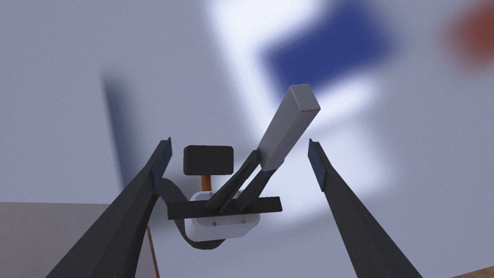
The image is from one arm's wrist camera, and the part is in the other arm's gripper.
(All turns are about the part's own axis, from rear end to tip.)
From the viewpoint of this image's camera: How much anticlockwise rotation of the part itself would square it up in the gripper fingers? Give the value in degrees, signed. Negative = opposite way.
-8
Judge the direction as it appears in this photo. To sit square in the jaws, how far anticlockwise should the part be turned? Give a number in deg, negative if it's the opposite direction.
-8
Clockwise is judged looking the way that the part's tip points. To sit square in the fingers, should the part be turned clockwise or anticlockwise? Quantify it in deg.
anticlockwise, 8 degrees
